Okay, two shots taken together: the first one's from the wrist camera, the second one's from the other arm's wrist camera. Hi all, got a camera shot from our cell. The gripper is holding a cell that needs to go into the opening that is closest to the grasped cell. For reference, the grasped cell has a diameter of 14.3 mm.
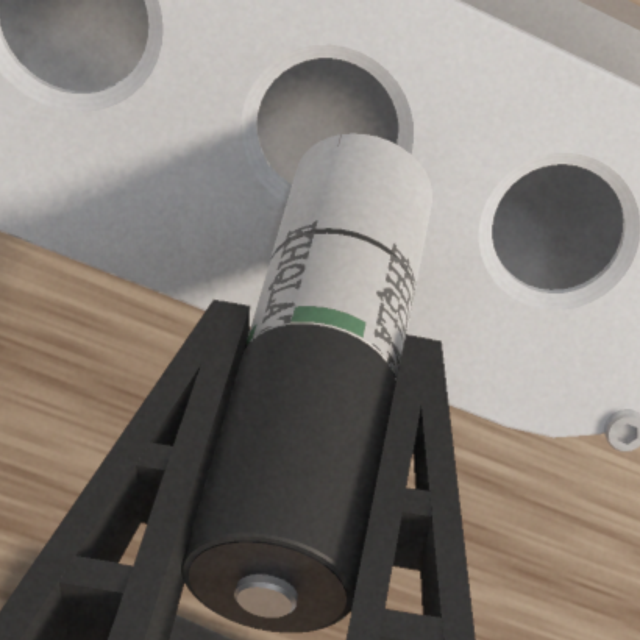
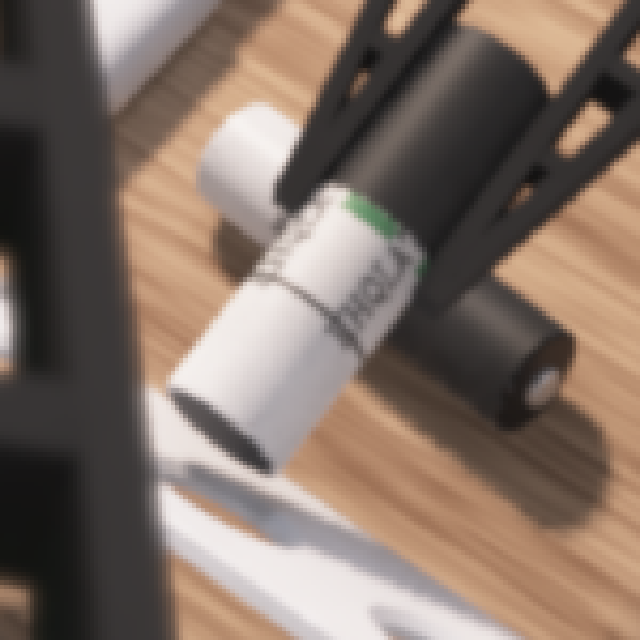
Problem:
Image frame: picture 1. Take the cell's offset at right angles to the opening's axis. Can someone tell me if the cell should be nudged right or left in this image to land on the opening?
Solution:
It should be nudged left.
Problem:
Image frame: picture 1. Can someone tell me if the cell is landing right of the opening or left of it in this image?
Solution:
It's landing right of it.
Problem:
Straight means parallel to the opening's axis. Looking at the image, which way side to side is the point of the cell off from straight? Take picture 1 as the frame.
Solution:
Right
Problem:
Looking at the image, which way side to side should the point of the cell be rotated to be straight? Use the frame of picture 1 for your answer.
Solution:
Left
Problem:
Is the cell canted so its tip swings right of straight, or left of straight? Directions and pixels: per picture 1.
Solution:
Right
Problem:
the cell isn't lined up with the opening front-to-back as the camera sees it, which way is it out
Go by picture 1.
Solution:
back, away from the camera
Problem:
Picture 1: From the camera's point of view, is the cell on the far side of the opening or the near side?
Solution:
The far side
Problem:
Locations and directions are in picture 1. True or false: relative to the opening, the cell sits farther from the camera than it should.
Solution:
True
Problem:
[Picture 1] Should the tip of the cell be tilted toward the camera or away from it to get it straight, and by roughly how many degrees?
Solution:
Away from the camera, 24°
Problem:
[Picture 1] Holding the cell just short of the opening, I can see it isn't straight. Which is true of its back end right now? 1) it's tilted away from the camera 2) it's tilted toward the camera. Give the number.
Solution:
1
